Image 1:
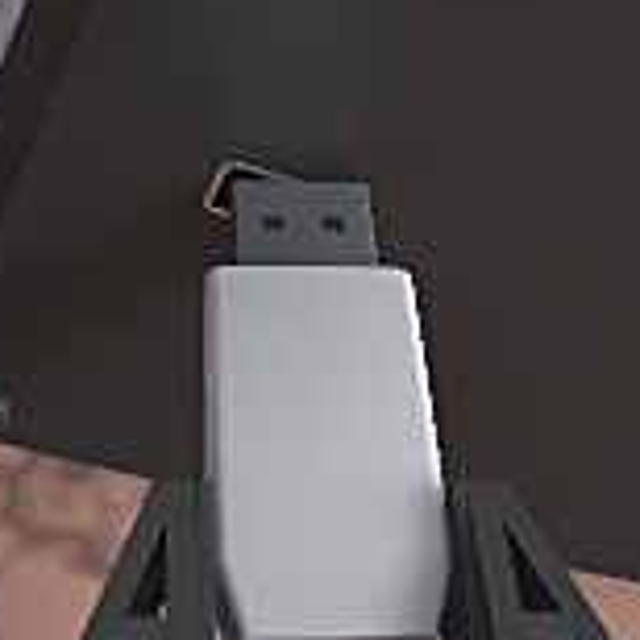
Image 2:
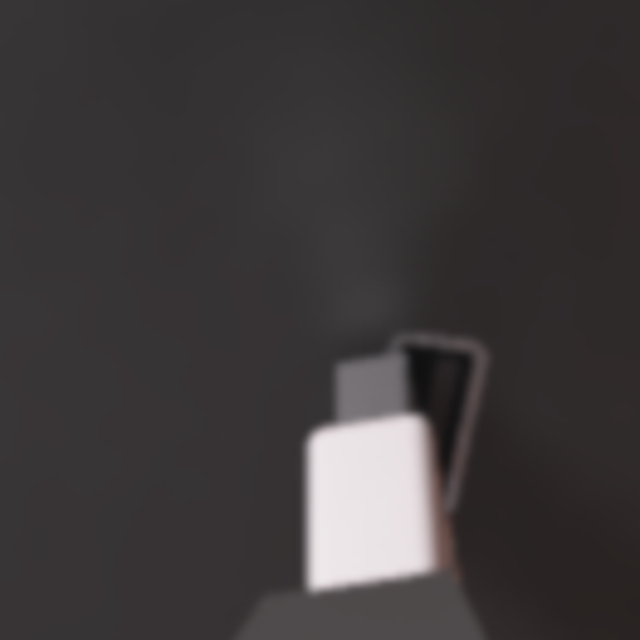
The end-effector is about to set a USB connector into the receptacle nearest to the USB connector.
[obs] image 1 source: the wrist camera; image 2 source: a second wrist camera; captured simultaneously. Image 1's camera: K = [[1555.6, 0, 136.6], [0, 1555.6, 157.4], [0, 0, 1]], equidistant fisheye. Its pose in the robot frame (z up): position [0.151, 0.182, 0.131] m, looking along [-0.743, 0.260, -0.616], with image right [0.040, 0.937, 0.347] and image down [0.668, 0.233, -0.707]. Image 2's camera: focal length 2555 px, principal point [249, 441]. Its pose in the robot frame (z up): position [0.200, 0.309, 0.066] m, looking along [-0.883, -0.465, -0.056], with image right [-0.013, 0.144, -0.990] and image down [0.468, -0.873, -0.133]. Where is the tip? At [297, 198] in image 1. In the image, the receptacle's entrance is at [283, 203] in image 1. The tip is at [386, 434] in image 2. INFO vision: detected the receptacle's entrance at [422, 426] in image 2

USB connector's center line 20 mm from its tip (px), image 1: [312, 366]
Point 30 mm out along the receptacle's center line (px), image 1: [303, 464]
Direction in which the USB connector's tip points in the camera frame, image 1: [0.01, -0.65, 0.76]
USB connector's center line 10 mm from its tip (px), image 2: [389, 516]
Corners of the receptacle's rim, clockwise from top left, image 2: [400, 339], [479, 350], [444, 510], [368, 500]
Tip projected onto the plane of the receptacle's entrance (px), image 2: [385, 420]
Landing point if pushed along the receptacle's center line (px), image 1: [295, 184]

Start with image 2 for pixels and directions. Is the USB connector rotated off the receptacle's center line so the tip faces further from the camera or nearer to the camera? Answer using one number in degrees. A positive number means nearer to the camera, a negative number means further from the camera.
0

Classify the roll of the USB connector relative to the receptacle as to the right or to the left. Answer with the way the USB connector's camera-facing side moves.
Left

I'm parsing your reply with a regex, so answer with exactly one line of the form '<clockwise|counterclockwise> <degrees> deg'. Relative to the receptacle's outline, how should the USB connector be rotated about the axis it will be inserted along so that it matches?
clockwise 20 deg

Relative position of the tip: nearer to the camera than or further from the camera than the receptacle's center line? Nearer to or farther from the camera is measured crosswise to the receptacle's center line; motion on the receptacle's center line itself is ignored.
Nearer

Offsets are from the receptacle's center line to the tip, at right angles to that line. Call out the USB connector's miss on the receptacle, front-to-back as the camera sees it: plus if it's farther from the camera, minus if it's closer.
-0.7 mm
